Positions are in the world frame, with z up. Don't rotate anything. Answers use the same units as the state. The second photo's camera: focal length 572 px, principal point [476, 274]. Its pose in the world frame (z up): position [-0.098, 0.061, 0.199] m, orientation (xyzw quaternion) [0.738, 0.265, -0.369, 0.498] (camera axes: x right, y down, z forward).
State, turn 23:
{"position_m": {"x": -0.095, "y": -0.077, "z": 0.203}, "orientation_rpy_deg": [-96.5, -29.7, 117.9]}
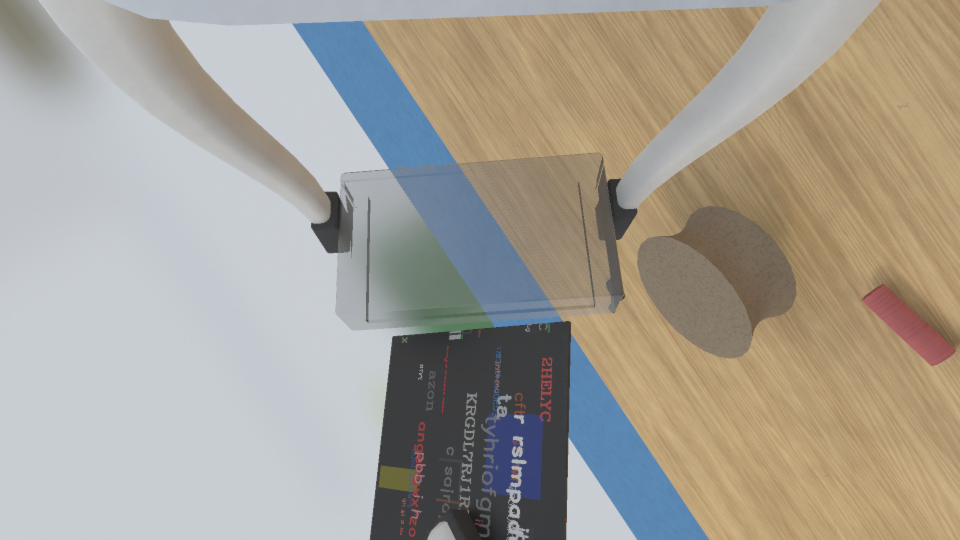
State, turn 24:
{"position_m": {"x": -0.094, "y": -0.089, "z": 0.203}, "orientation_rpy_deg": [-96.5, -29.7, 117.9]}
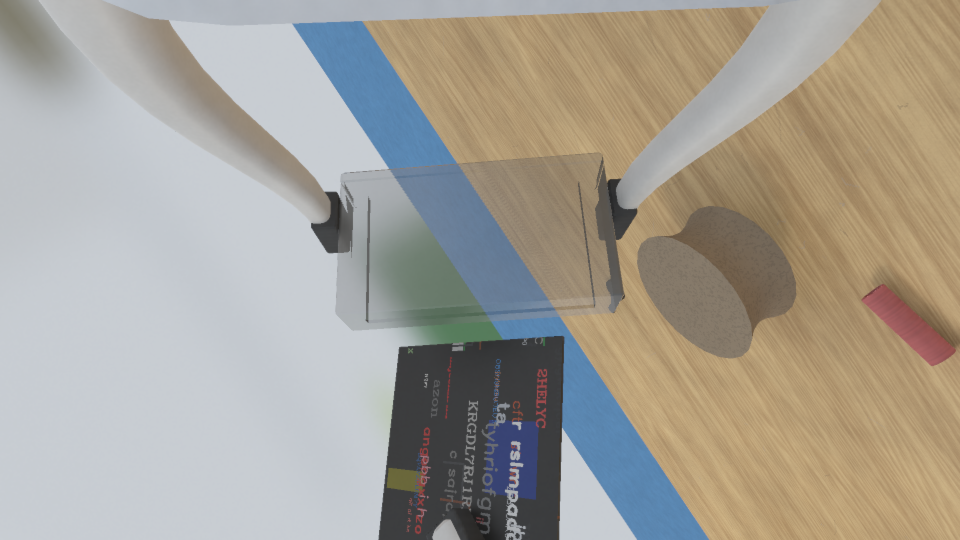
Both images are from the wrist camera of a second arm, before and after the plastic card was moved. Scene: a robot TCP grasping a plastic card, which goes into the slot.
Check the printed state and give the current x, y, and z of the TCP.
{"x": -0.094, "y": -0.089, "z": 0.203}
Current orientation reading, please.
[-96.5, -29.7, 117.9]
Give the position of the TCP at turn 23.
{"x": -0.095, "y": -0.077, "z": 0.203}
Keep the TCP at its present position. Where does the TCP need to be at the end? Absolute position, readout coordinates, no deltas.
{"x": -0.094, "y": -0.089, "z": 0.203}
